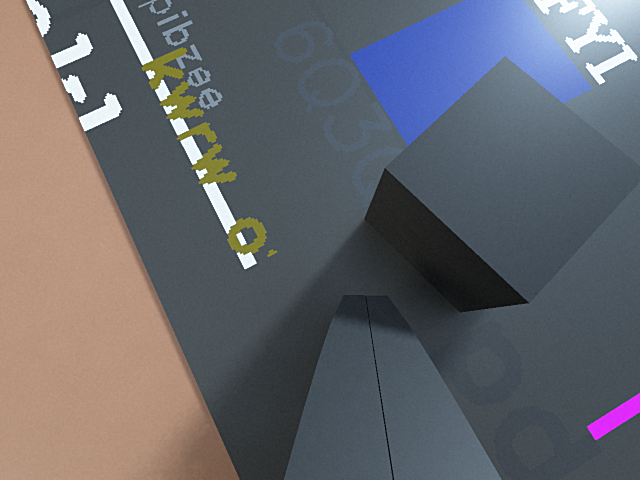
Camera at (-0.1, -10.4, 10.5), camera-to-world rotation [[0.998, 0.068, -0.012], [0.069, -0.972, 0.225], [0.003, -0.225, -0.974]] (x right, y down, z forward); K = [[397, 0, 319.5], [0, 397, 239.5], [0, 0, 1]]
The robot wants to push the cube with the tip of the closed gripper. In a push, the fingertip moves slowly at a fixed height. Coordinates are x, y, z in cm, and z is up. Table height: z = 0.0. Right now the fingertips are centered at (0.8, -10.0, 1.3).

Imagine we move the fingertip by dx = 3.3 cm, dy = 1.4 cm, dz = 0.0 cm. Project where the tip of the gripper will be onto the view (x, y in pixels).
(506, 263)

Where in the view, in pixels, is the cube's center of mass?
(479, 200)

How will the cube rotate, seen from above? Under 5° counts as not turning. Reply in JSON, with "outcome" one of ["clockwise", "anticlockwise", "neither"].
{"outcome": "anticlockwise"}

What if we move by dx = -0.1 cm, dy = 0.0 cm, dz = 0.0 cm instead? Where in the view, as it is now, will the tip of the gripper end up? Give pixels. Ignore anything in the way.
(359, 315)

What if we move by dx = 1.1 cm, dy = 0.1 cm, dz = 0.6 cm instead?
(417, 312)

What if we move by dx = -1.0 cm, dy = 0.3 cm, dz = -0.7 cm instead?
(319, 300)
